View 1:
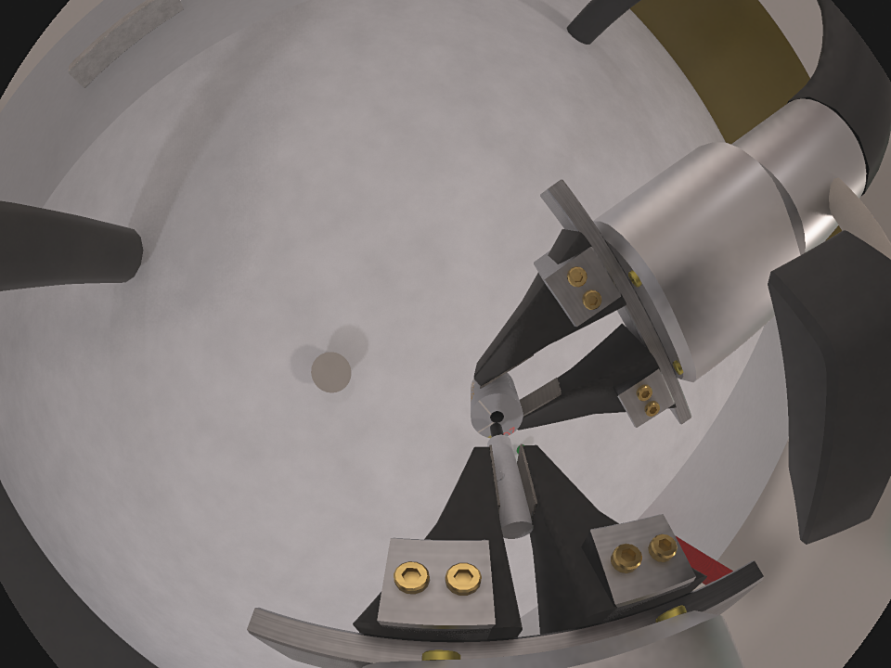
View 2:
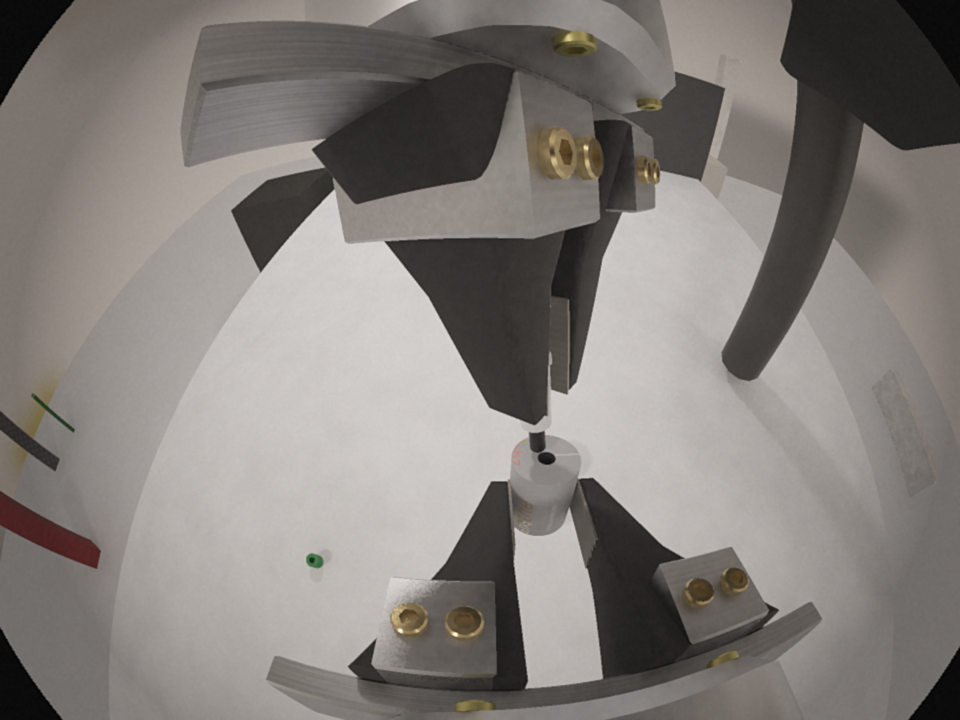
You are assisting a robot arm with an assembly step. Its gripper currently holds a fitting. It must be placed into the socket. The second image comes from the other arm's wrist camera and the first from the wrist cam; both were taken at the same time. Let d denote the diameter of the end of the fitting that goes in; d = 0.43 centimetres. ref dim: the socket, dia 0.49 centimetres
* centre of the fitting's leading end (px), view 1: (495, 427)
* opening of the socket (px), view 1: (497, 417)
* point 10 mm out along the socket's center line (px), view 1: (499, 432)
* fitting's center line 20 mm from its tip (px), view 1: (504, 468)
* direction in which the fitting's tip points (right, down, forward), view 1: [-0.02, -0.41, 0.91]
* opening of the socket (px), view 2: (546, 458)
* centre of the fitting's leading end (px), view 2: (537, 447)
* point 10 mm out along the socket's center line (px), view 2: (551, 429)
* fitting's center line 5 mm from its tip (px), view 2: (536, 433)
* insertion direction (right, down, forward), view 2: [0.00, 0.86, 0.51]
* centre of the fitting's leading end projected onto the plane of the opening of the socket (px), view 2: (537, 452)
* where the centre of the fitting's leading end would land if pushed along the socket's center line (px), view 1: (495, 424)
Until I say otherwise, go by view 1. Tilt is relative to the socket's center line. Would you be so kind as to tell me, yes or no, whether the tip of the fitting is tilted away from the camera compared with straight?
No
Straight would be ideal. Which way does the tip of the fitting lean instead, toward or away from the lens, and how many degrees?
Toward the lens, 8°
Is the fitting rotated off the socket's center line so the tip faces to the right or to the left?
left
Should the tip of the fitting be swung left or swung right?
It should be swung right.
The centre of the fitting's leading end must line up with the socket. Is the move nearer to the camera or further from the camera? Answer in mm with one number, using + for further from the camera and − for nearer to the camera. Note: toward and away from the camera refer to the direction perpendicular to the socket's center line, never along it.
-3
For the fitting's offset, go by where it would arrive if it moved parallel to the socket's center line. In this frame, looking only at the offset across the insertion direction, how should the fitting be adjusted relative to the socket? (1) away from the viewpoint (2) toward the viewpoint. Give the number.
2
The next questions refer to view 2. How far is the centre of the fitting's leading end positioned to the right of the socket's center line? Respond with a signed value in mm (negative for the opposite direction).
-3
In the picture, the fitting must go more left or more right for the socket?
More right
